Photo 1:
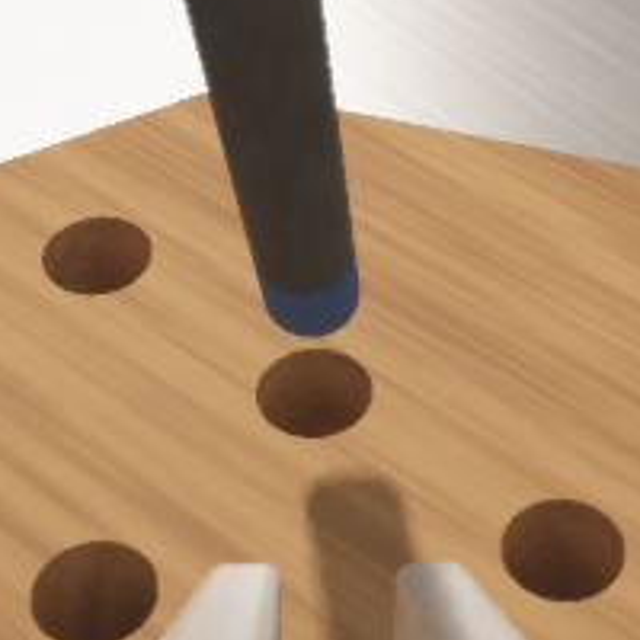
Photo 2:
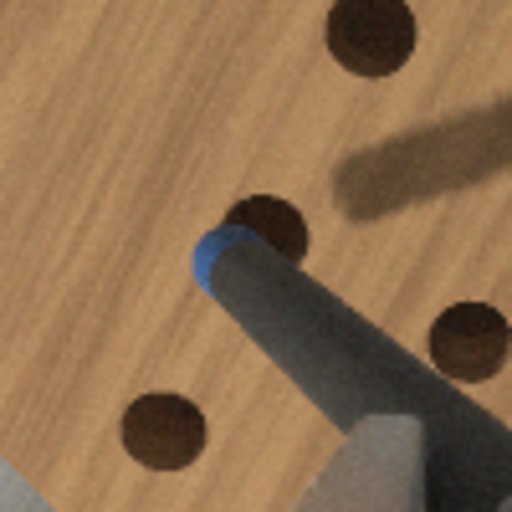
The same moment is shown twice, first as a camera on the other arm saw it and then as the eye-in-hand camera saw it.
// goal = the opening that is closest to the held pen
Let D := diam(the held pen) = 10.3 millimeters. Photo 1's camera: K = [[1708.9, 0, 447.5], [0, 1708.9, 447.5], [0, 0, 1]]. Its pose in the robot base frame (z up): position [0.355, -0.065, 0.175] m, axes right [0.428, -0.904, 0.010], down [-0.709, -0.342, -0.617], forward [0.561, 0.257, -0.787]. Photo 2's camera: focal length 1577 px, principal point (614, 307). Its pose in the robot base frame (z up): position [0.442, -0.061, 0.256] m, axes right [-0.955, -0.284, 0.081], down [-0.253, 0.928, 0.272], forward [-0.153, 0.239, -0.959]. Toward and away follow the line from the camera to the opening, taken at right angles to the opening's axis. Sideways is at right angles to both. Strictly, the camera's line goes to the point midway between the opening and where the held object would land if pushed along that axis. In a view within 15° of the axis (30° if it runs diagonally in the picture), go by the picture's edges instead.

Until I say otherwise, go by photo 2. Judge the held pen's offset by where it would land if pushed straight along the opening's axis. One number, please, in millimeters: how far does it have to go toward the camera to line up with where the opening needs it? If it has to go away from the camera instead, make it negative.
+2.1 mm
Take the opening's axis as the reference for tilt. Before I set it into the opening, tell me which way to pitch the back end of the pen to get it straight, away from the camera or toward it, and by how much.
Away from the camera by 13°
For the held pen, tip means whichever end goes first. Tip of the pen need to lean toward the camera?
Yes
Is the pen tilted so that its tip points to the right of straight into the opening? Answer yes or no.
no
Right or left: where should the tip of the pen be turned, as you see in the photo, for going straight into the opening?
right
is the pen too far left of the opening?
yes
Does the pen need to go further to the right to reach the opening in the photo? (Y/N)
Y
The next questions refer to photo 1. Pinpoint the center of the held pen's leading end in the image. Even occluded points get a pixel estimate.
(312, 296)
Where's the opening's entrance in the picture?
(314, 392)
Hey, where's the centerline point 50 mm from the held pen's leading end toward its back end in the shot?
(262, 46)
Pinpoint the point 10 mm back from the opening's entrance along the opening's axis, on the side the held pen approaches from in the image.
(309, 331)
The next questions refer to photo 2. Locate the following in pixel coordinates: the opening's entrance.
(264, 238)
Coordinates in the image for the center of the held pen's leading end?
(228, 260)
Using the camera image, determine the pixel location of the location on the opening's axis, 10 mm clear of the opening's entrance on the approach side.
(254, 254)
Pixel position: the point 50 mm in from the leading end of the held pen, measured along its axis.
(320, 342)
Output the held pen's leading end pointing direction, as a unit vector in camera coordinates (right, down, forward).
[-0.42, -0.21, 0.88]
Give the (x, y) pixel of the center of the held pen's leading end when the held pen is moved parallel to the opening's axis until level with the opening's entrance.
(240, 240)
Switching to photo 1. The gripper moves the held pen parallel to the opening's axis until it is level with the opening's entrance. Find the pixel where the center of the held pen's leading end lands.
(318, 368)
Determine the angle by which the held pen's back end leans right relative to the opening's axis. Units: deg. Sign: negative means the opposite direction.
-3
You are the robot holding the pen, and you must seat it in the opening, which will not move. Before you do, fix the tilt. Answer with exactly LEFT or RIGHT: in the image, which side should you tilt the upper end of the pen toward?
RIGHT
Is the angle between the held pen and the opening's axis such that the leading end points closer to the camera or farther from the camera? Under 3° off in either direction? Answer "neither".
Farther
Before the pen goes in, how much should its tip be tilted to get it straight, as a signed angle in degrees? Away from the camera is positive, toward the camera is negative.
-20°
